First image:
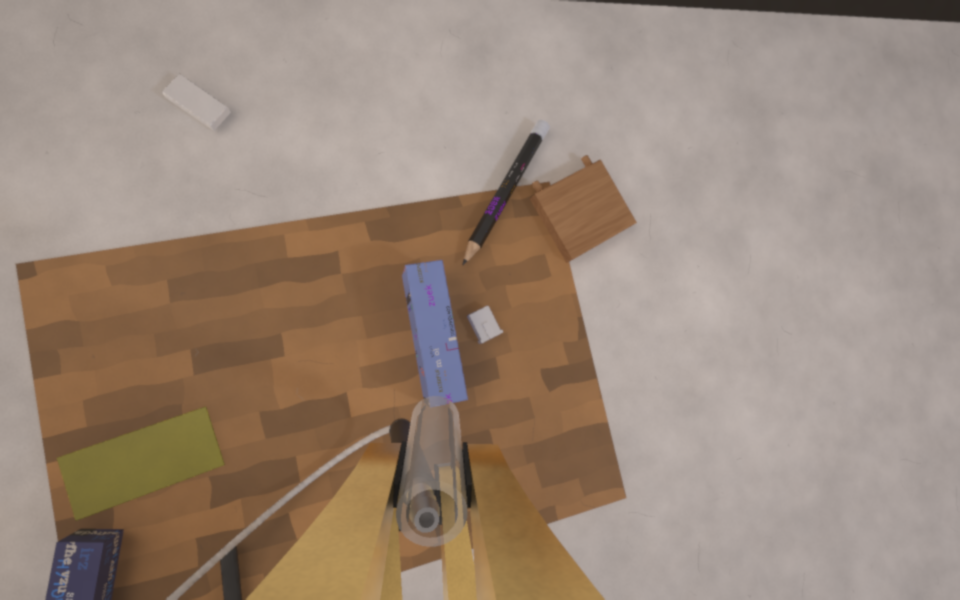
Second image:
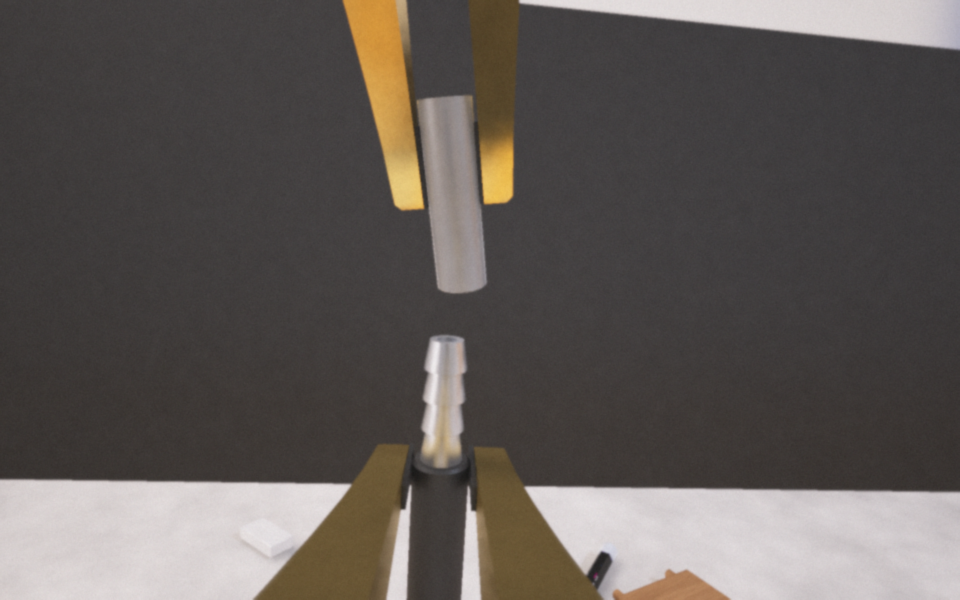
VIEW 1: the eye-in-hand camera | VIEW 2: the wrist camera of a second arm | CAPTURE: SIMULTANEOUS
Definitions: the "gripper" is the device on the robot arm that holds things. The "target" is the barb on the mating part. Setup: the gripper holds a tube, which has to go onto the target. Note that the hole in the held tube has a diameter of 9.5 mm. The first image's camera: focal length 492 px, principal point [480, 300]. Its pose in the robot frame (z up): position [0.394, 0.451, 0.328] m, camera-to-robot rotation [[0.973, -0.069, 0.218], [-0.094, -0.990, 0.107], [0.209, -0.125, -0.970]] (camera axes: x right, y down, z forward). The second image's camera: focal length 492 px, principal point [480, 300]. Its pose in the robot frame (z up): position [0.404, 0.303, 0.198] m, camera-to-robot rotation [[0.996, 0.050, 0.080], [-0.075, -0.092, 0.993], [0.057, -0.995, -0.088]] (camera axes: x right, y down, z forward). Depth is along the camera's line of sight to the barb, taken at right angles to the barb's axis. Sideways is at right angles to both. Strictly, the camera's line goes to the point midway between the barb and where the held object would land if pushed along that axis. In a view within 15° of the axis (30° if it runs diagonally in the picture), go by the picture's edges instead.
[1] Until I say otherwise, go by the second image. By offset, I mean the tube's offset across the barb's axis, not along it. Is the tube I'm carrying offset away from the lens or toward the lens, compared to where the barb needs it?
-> It's offset away from the lens.
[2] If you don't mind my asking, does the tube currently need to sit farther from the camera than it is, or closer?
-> closer
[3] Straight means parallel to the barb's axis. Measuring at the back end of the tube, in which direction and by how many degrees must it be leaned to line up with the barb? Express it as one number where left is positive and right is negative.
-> -8°
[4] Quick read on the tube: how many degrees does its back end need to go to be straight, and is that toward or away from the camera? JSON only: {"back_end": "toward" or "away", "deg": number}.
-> {"back_end": "away", "deg": 11}
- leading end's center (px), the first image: [435, 418]
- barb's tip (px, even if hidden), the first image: [426, 519]
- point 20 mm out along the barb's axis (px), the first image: [435, 550]
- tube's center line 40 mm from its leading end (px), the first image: [432, 495]
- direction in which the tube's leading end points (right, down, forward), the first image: [-0.08, -0.14, 0.99]
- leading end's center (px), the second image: [462, 285]
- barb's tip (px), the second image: [447, 339]
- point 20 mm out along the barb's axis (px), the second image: [452, 243]
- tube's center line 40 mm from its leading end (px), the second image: [447, 127]
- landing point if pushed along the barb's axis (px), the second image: [460, 313]
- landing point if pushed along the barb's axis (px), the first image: [432, 413]
